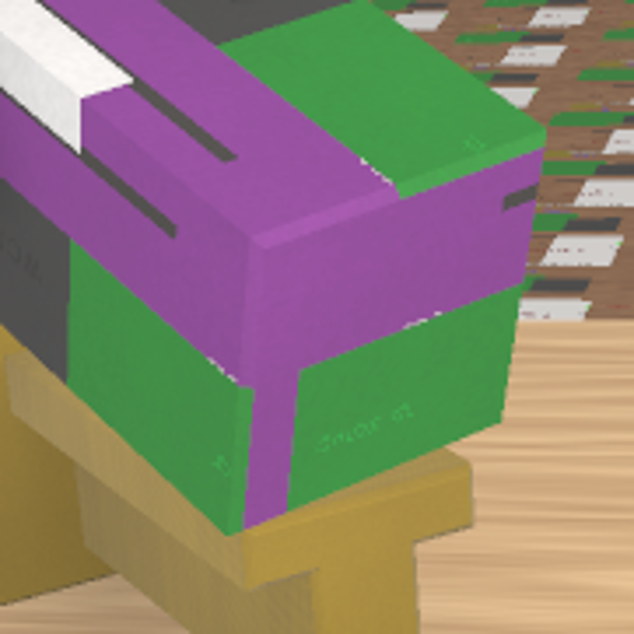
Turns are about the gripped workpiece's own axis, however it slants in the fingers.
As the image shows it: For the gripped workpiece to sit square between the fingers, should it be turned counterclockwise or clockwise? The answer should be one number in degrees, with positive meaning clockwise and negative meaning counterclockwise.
9.0
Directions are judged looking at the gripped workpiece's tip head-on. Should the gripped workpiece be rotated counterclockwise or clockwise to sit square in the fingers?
Clockwise
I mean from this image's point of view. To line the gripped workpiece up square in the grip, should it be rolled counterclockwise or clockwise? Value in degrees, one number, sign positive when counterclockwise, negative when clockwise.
-9.0
